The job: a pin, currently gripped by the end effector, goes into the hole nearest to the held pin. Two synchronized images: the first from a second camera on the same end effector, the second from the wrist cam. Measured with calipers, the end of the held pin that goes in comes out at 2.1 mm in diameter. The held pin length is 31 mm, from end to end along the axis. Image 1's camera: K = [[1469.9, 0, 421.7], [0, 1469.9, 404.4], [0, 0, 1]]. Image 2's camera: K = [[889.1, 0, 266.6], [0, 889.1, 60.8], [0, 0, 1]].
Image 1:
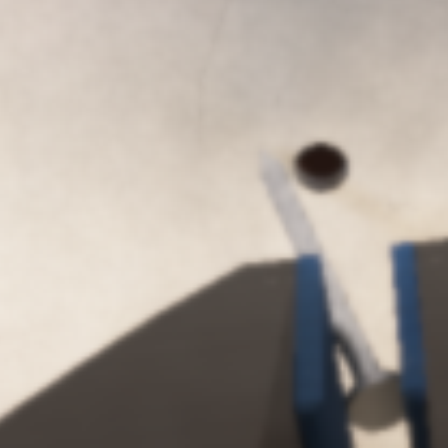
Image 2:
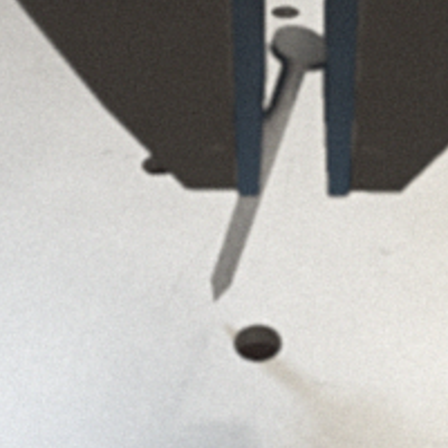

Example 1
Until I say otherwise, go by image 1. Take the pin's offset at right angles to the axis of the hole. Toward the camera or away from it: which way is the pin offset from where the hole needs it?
Toward

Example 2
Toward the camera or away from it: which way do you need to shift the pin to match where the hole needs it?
Away

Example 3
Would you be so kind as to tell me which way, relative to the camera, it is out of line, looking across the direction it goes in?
Toward the camera

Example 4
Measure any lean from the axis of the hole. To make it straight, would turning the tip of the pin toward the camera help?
No

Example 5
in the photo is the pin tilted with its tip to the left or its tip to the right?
left

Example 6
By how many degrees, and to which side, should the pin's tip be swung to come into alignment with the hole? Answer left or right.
15.6 degrees, right

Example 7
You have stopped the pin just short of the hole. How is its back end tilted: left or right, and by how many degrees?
Right, 15.6°

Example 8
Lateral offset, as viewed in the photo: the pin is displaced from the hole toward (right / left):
Left

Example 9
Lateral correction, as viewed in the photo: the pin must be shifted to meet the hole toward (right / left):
Right

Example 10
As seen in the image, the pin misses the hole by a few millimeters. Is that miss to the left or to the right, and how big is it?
To the left, 5 mm
